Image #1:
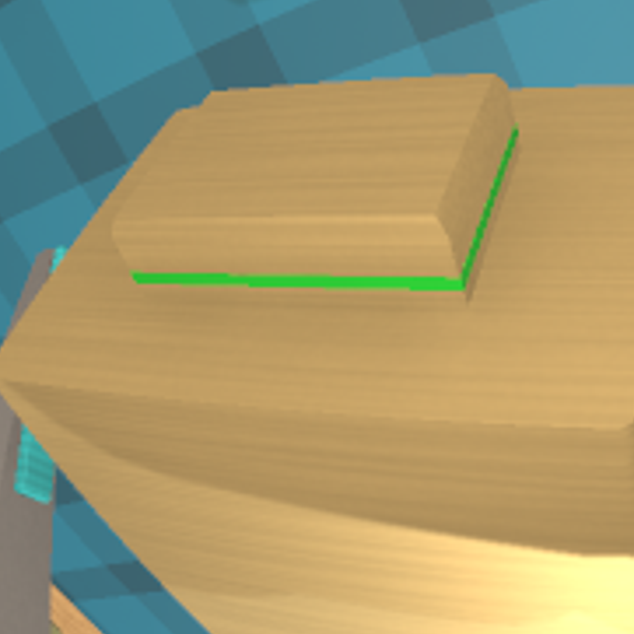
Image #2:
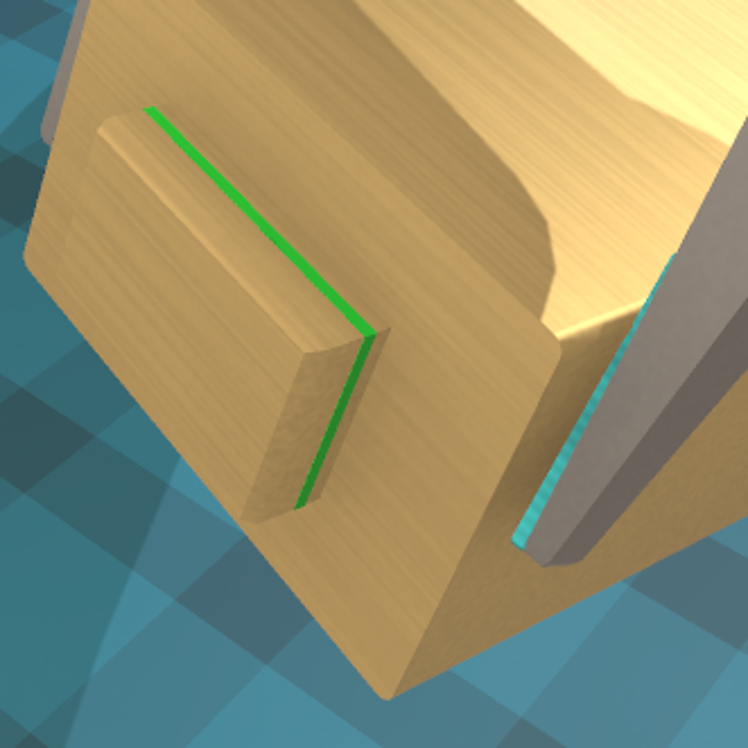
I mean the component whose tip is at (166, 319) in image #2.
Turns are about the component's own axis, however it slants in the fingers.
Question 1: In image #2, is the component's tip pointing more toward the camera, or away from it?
Toward

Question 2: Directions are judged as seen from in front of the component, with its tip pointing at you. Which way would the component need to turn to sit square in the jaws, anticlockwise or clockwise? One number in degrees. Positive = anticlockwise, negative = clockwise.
+8
